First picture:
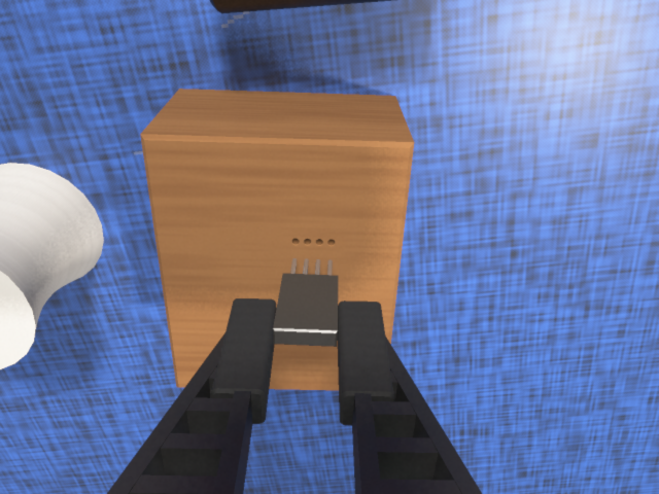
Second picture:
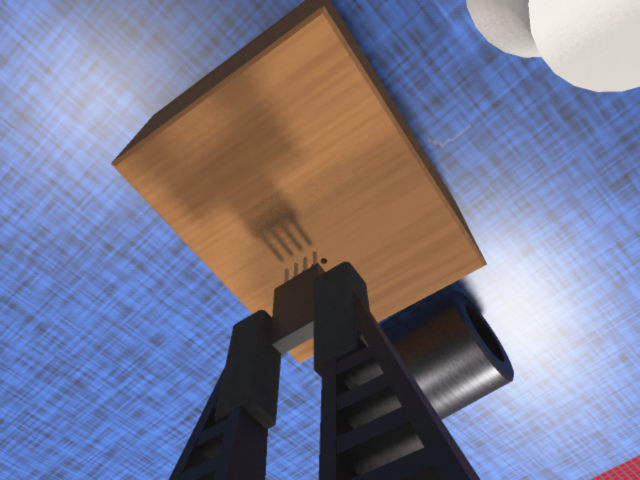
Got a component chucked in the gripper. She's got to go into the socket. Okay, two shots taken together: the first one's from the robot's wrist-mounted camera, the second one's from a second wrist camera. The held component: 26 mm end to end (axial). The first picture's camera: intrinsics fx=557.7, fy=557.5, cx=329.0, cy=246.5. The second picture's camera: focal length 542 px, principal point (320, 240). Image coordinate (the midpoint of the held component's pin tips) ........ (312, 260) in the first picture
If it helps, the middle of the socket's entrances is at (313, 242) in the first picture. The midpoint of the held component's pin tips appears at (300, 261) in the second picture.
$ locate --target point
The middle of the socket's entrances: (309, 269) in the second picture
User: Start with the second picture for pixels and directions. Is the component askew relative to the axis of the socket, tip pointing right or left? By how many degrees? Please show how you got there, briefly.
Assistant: Tip at (300, 261)
20 mm back along its center line: (300, 316)
If it were straight, that would be at (298, 318)
The difference has a component of 2.7 px right
At about 5.26 px/mm, that's 2.7 / 5.26 = 0.5 mm
Its rear end leans asin(0.5 / 20) = 1° that way, so its tip points left
Answer: left, 1 deg
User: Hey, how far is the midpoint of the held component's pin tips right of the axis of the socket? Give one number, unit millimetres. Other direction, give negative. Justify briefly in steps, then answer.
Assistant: Tip at (300, 261), socket at (309, 269)
Gap along the axis ≈ 1.7 mm
Pushed straight in, it lands at (301, 257)
Its miss has a component of 9.2 px left
Scale that way ≈ 4.42 px/mm
Offset = 9.2 / 4.42 = 2.1 mm
Answer: -2.1
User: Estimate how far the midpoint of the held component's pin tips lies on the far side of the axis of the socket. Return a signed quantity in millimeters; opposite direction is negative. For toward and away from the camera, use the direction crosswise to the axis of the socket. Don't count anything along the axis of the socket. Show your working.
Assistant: The second picture: tip at (300, 261), socket at (309, 269)
The first picture: tip at (312, 260), socket at (313, 242)
Let g be the gap along the axis, d the offset away from the second picture's camera, and s the offset to the right in the second picture
s ≈ -2.1 mm
In the second picture it looks -1.5 mm out along the axis: 0.55 g + 0.84 d + 0.01 s = -1.5
In the first picture it looks 4.0 mm out along the axis: 0.5 g - 0.7 d - 0.51 s = 4.0
Solving: g = 1.8 mm, d = -2.9 mm
Answer: -2.9
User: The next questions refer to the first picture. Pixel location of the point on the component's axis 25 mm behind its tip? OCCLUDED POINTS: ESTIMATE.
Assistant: (305, 335)
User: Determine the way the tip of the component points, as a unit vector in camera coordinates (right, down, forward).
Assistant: [0.02, -0.50, 0.86]
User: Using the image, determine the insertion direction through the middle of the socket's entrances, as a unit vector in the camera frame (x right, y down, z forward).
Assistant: [-0.01, -0.51, 0.86]
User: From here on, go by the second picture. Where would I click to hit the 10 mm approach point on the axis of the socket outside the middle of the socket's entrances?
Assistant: (309, 294)
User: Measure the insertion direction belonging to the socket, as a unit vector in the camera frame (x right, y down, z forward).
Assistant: [0.00, -0.50, 0.87]
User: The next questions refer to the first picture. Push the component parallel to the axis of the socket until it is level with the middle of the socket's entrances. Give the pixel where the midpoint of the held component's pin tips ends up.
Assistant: (312, 256)
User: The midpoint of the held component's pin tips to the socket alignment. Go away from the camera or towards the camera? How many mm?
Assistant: towards, 3.6 mm
